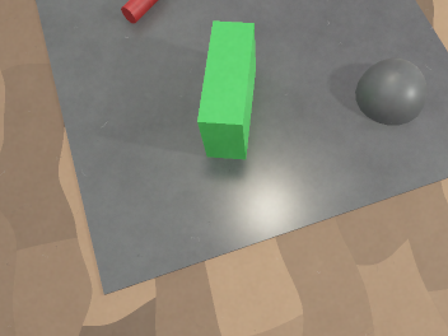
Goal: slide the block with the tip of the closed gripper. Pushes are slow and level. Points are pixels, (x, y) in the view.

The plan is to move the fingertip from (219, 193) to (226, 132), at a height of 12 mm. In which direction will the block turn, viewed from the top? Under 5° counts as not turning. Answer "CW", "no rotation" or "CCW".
no rotation
